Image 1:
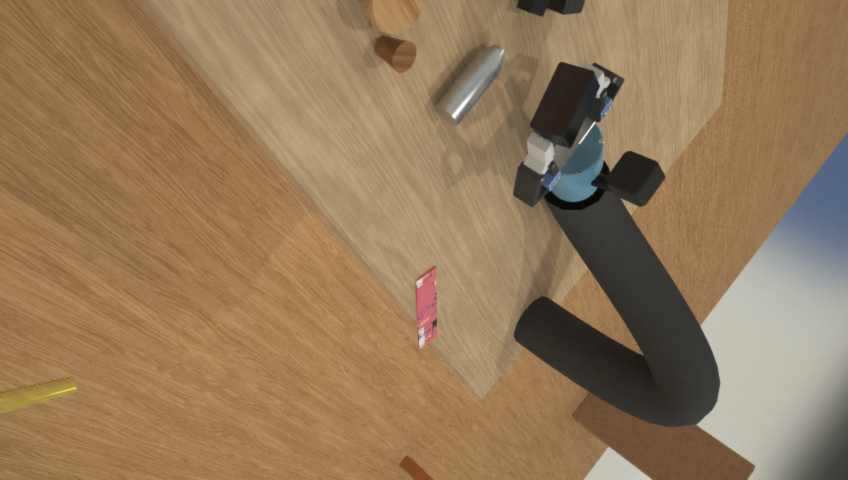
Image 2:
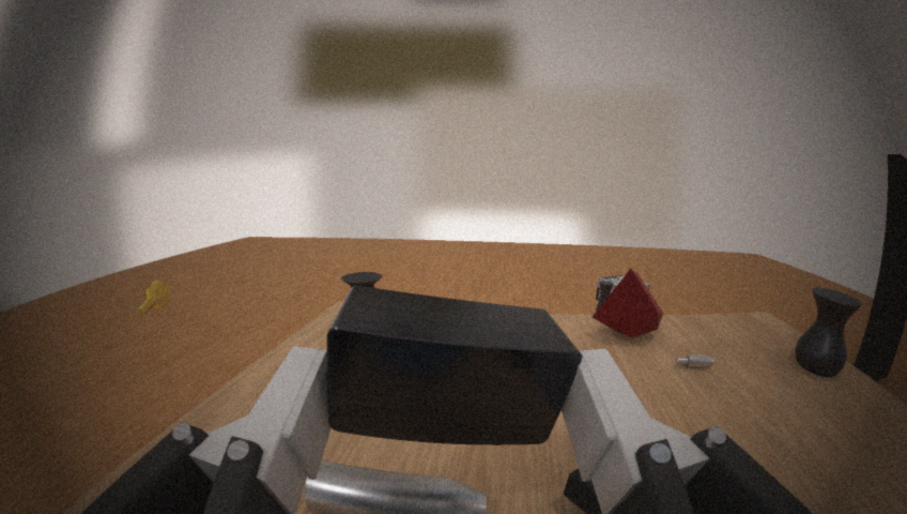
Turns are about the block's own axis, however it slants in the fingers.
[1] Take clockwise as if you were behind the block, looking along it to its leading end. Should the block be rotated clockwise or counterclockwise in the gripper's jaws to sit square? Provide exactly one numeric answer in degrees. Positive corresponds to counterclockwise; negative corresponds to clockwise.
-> 9
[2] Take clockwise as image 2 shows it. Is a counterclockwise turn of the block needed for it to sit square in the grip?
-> yes
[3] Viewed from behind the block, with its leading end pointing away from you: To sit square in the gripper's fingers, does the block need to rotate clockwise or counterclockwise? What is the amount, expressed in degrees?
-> counterclockwise, 9 degrees
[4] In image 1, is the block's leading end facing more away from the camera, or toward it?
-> toward
